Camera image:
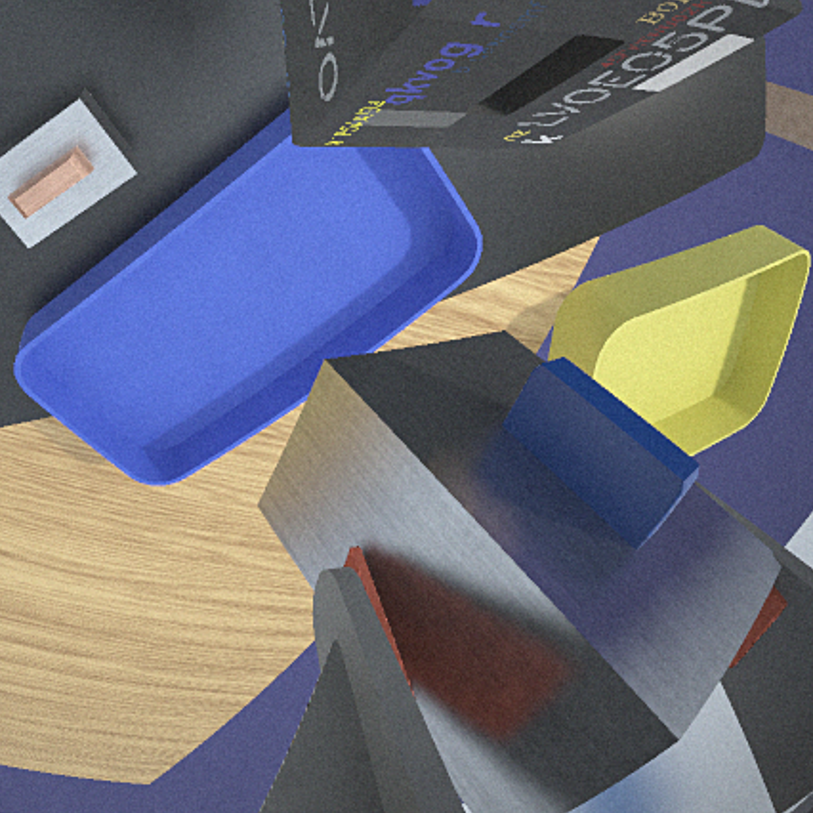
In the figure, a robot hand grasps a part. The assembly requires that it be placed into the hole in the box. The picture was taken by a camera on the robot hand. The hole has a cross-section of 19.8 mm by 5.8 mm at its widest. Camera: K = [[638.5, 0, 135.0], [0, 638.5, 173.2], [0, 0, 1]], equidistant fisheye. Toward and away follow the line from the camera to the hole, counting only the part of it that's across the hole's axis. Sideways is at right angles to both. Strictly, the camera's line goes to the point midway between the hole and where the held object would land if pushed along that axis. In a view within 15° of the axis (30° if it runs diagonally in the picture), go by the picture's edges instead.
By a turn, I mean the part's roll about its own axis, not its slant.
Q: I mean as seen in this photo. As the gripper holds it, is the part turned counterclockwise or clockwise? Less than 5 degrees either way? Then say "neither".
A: counterclockwise
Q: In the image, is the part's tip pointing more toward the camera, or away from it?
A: toward
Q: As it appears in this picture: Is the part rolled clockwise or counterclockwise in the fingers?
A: counterclockwise
